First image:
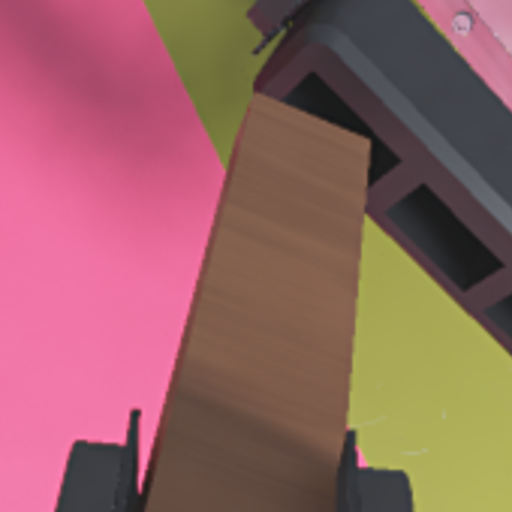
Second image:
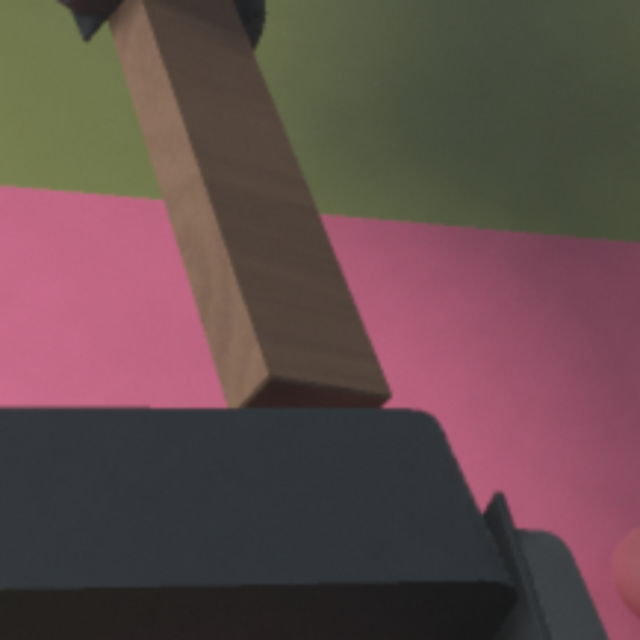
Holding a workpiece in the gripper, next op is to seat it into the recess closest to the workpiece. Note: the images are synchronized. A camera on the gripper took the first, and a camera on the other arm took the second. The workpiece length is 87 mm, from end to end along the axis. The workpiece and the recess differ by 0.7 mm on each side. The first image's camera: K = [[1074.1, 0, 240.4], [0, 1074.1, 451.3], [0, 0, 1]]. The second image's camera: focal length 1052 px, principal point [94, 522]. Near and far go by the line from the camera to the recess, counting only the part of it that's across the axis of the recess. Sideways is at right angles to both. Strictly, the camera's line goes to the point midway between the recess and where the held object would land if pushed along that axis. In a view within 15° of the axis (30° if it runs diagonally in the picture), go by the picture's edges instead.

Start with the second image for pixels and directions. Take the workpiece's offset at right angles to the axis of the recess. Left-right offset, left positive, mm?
-5.0 mm
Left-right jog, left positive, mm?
5.0 mm
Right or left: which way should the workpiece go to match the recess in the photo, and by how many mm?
Left, 5.0 mm
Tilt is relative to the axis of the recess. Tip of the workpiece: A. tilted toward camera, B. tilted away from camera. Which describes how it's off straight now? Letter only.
B
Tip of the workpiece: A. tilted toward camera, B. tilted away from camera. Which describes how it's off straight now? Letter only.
B
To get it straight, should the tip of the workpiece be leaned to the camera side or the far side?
Lean it 13° to the camera side.
